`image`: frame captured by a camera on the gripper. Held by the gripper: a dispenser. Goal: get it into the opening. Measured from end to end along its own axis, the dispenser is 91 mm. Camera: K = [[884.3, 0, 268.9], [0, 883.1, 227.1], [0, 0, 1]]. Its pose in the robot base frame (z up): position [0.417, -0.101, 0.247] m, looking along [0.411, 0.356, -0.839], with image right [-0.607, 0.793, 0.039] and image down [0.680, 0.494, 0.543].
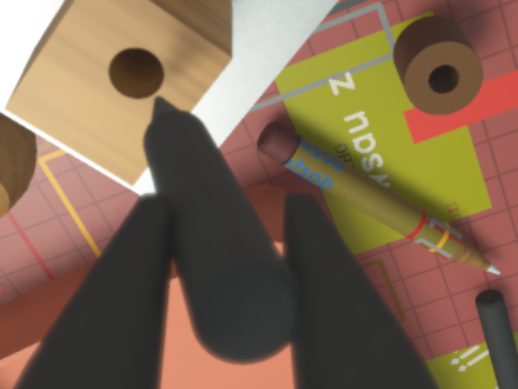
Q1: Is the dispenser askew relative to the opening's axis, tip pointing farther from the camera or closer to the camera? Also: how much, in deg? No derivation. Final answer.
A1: Farther, 15 degrees
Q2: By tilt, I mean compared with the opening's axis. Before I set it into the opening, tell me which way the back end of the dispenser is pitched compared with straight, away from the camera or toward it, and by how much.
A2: Toward the camera by 15°
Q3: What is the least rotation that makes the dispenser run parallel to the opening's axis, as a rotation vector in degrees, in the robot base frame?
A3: [0, 16, 0]
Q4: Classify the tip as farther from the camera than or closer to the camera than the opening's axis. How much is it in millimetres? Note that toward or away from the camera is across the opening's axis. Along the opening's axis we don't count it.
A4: Farther, 1.8 mm
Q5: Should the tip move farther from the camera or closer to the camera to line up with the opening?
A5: Closer
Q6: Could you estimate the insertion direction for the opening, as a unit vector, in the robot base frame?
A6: [0.00, 0.00, -1.00]
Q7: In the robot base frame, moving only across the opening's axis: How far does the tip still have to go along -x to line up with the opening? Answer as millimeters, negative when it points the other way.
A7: -0.3
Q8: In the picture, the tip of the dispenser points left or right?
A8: left
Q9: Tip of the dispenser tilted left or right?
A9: Left
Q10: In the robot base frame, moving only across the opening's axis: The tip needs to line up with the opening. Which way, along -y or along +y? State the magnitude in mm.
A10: -y, 5.1 mm
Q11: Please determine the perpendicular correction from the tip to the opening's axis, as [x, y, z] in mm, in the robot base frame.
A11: [0.3, -5.1, 0.0]
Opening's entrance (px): x=136, y=73
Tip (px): x=158, y=100
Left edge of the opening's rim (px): x=108, y=67
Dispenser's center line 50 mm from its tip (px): x=192, y=179
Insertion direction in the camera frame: [-0.04, -0.54, 0.84]
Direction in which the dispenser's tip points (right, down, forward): [-0.20, -0.34, 0.92]
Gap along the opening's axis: 5.4 mm
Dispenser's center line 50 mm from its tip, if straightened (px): x=134, y=259
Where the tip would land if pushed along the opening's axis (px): x=160, y=87
